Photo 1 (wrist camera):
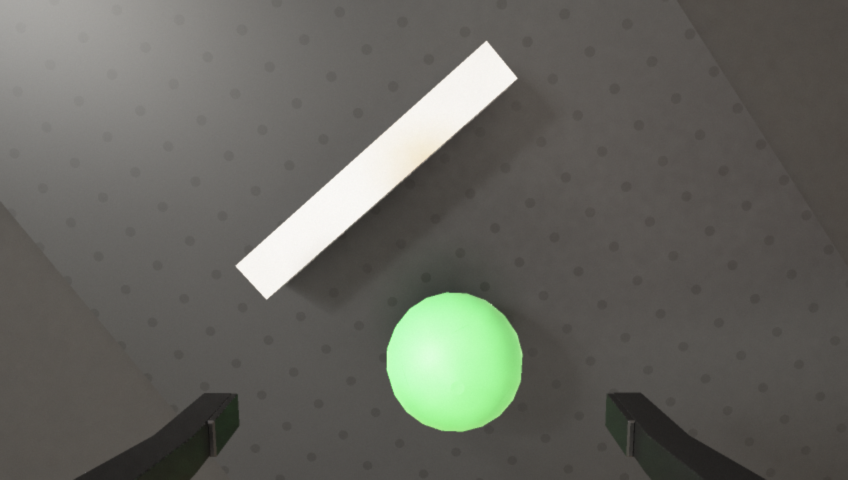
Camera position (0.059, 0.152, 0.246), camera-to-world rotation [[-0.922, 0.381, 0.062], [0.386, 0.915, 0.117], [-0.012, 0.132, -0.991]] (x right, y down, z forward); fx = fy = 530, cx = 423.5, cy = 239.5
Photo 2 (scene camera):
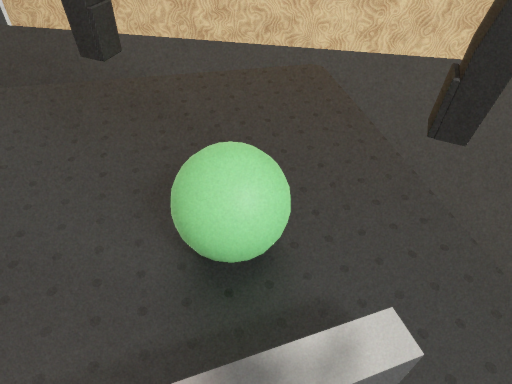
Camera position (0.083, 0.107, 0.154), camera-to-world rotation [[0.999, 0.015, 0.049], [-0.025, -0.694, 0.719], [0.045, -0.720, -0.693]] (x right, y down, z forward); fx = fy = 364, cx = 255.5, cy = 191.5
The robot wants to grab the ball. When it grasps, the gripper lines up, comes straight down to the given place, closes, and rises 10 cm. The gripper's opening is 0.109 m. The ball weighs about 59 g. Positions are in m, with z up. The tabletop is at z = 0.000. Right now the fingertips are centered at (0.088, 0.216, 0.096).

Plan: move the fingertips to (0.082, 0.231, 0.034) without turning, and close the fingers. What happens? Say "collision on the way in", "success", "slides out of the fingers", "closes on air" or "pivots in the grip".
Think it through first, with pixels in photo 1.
Open fingertips: (320, 369) and (582, 368)
Their height above the table: 0.034 m
Way in: clear.
The fingers overlap it by 0.023 m from their tips.
Width at the pads: 0.055 m
Once gripped, the pads press on it about 10° from head-on.
Weight: about 59 g
Center of mass: (454, 360), 0.002 m horizontally from the middle of where it's gripped
The pads can hold that.
Answer: success

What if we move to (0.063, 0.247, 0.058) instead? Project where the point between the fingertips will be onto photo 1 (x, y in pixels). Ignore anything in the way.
(517, 411)

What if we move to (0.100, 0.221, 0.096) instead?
(391, 437)

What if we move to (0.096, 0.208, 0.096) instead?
(386, 392)

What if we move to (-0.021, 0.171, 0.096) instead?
(723, 120)

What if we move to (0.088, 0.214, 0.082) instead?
(418, 382)

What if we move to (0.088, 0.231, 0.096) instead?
(442, 451)

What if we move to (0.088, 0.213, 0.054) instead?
(419, 350)

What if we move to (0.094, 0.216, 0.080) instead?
(406, 393)
